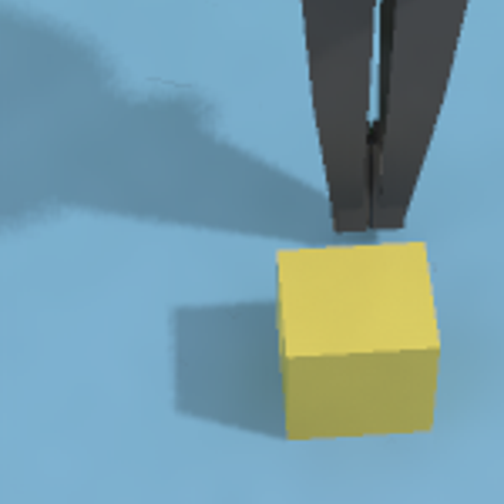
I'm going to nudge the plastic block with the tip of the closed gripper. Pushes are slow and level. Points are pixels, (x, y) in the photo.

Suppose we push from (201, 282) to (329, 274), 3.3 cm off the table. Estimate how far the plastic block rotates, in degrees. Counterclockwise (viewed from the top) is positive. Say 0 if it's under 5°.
-29
